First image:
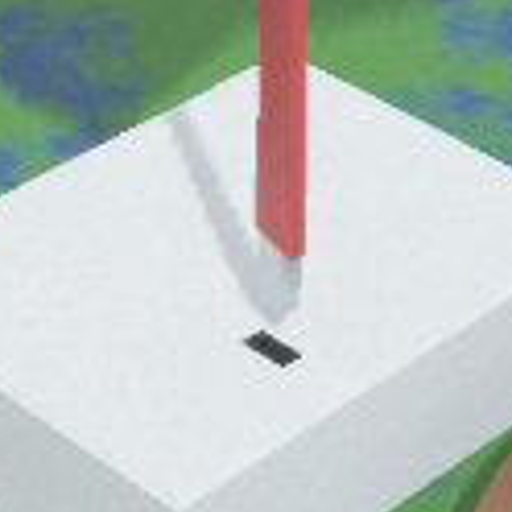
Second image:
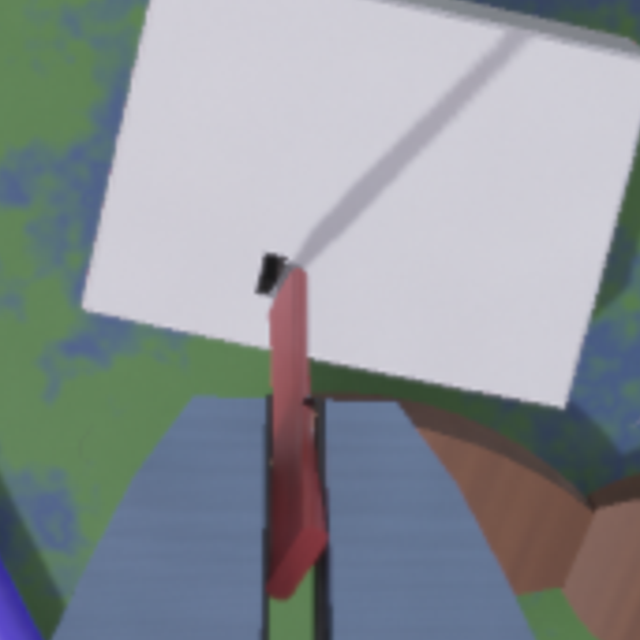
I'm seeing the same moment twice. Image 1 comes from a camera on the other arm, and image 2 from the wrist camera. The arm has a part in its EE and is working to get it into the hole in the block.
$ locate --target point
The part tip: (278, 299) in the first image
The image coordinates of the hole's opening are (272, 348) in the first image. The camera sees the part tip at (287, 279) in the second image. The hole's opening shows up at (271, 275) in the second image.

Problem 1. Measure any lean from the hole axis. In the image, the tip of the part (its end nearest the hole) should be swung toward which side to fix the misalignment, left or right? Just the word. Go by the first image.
left

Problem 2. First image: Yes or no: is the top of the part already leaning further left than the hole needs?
yes

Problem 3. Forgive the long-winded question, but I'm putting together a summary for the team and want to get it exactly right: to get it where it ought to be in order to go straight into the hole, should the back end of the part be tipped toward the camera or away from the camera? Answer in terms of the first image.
Away

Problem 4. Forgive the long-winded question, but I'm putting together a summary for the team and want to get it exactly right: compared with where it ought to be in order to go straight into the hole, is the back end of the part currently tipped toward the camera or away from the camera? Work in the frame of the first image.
Toward

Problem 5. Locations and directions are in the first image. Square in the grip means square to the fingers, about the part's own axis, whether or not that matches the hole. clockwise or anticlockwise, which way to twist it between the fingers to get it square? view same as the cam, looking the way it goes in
anticlockwise

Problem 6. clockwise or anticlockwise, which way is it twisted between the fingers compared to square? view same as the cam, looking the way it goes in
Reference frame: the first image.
clockwise

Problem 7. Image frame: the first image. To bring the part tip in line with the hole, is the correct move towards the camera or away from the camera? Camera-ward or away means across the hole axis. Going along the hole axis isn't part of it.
towards

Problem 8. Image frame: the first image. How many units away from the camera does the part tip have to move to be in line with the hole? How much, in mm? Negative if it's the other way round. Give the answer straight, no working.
-1.7

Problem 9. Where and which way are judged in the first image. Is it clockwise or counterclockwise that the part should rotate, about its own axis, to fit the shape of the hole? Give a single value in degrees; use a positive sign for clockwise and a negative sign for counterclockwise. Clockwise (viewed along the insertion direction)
-17

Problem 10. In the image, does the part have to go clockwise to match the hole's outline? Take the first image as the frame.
No.
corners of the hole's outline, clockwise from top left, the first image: (242, 342), (261, 330), (302, 355), (283, 367)
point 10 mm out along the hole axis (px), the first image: (277, 249)
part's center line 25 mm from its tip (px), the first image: (283, 38)
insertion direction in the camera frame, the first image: [-0.01, 0.79, 0.62]
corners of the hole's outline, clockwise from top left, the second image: (265, 253), (286, 257), (276, 296), (256, 292)
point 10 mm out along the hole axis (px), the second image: (274, 300)
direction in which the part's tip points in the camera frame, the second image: [-0.02, -0.12, 0.99]
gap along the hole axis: 3.8 mm
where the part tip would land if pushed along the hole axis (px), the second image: (286, 269)
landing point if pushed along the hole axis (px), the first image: (276, 336)
